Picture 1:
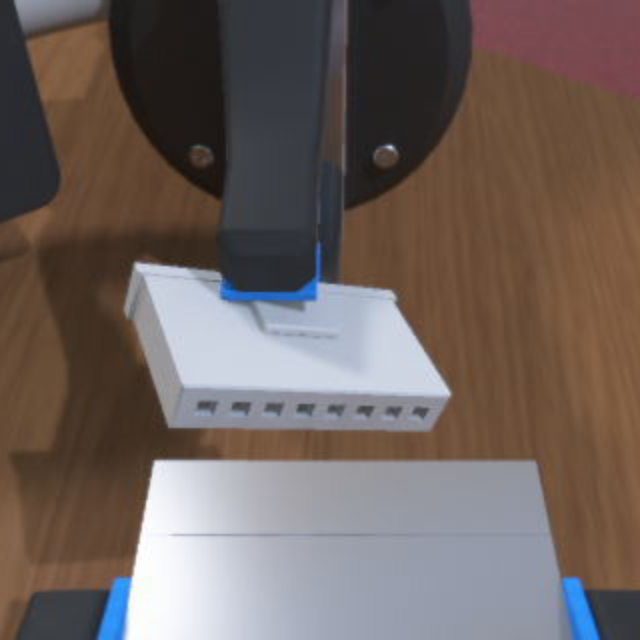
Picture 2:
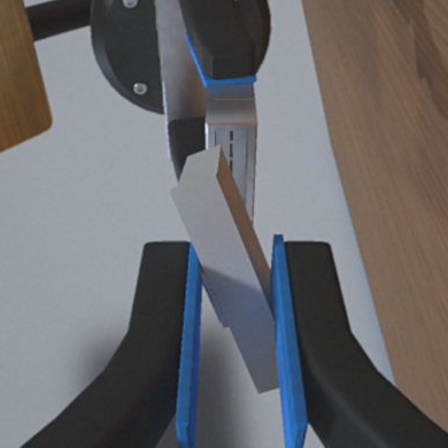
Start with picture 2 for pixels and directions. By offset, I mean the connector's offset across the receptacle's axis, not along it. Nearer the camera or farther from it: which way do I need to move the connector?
Farther from it.
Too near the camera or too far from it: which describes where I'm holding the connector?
Too near the camera.
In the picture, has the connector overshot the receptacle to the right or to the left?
It has overshot to the right.
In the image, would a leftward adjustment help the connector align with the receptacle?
Yes
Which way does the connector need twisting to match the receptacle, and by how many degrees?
Clockwise, 21°
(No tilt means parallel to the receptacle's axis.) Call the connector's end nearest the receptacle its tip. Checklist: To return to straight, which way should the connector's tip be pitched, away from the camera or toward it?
The tip should be pitched 20° toward the camera.
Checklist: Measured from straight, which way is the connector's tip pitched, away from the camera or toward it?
The tip is pitched 20° away from the camera.
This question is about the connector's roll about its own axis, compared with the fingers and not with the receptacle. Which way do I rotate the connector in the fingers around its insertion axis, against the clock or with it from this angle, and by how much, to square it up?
With the clock, 21°
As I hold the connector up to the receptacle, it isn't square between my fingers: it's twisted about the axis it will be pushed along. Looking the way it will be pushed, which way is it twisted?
Counterclockwise
